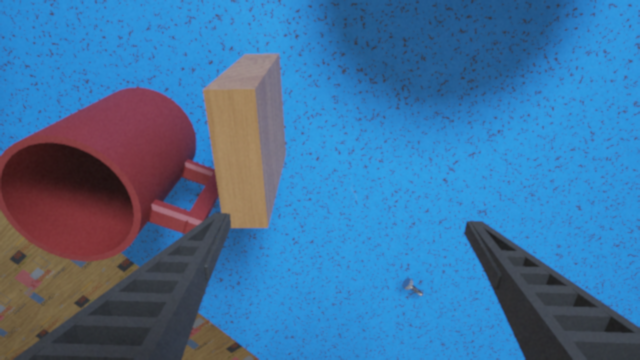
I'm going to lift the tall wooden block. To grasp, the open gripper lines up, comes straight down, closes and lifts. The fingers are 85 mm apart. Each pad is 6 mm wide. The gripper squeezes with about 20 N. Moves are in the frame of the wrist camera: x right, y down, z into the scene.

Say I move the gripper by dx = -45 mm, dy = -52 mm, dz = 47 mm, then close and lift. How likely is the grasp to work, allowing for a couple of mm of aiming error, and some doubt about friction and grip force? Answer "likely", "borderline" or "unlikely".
likely

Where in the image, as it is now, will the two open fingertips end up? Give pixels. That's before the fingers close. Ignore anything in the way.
[158, 102] and [335, 108]

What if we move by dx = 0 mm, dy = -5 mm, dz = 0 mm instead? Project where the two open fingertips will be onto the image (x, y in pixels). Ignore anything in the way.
[230, 205] and [465, 213]

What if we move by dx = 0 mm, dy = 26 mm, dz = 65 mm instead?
[258, 257] and [419, 262]
